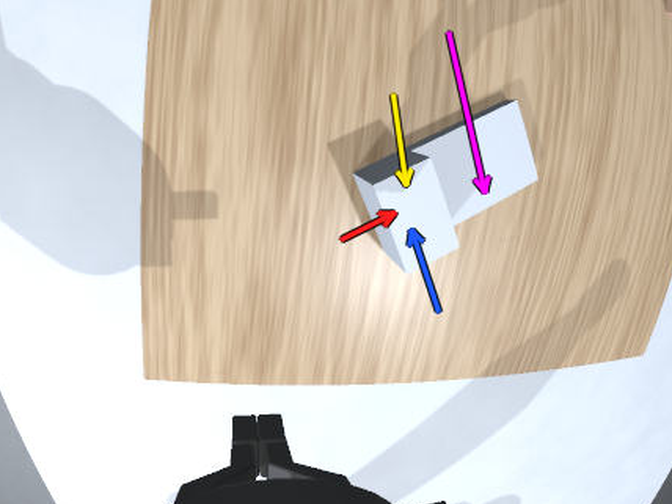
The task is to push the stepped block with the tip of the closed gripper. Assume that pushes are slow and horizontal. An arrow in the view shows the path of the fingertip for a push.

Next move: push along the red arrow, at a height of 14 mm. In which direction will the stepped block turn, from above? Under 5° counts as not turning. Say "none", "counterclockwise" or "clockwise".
none
